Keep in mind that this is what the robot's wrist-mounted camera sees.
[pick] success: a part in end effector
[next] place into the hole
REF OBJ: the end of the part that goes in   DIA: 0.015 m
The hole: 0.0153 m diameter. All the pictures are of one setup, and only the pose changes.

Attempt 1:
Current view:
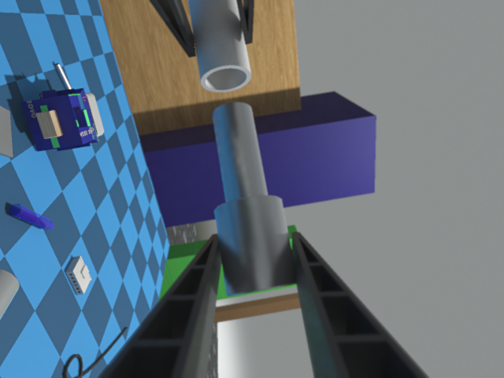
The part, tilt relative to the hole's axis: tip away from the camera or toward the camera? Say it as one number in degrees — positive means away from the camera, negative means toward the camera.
4
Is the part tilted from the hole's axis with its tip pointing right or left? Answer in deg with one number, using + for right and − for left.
0
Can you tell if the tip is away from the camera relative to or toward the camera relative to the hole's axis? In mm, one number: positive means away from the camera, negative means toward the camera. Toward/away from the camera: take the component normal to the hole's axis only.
6

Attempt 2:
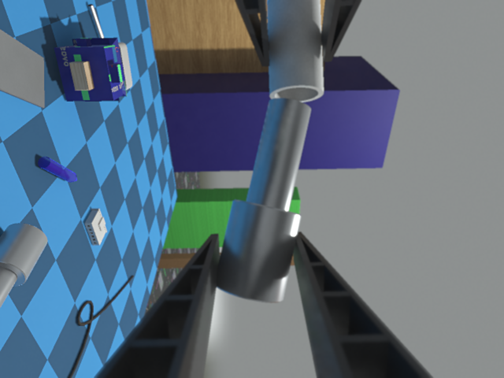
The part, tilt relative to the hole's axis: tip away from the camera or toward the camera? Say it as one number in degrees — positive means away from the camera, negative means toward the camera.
3
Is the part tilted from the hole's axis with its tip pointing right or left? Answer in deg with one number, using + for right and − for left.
14
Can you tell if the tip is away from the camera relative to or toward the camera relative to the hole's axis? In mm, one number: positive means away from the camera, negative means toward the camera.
0

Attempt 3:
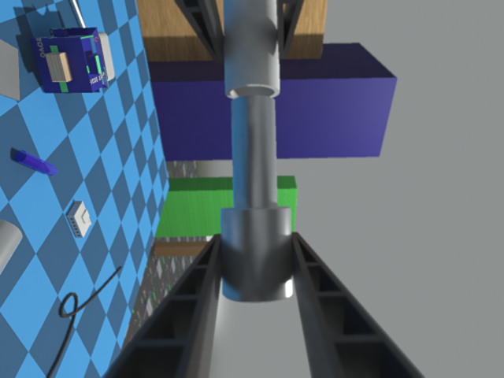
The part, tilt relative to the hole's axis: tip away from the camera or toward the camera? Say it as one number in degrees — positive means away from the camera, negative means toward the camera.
0
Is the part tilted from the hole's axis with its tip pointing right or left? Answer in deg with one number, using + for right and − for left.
0
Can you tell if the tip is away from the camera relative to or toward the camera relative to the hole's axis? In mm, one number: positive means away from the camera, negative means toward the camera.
0

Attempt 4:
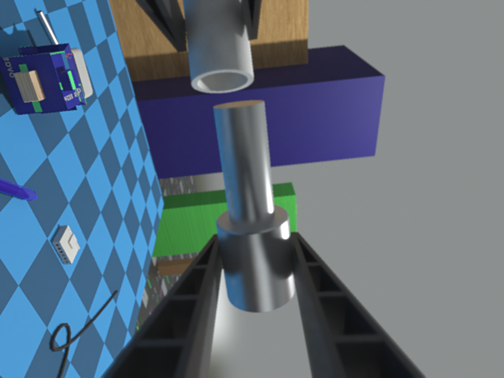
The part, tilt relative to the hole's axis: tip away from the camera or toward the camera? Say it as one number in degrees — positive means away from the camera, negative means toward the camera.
-23
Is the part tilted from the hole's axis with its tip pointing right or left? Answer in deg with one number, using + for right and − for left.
-1
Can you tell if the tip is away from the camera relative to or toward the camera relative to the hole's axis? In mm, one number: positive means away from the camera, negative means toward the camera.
-3

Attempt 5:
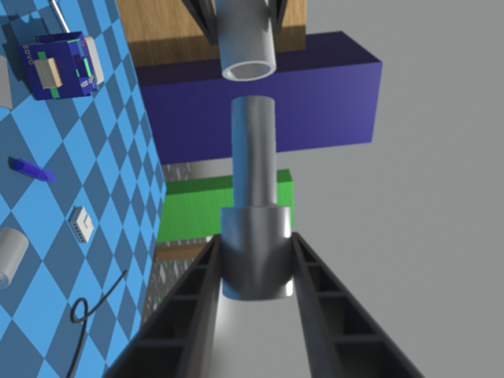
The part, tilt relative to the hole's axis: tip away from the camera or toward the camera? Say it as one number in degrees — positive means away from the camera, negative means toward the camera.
3
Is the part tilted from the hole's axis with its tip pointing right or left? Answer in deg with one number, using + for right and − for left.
5
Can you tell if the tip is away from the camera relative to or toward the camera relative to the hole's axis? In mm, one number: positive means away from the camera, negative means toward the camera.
0

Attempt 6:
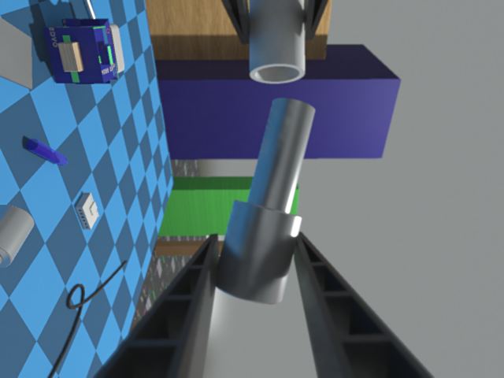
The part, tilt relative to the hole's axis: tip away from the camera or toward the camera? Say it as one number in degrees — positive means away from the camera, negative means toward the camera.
2
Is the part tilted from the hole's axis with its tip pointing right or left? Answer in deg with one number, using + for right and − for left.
15
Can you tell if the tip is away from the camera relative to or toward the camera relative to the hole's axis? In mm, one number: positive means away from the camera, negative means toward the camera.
2

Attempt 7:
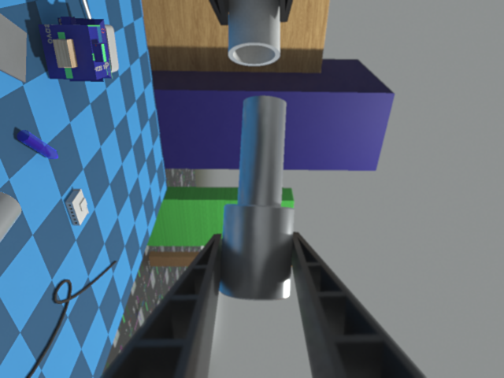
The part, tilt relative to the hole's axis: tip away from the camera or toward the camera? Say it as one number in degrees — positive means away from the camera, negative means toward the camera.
1
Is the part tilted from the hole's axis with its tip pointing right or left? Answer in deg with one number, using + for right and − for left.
3
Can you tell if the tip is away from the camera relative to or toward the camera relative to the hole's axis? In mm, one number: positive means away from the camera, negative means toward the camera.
-2
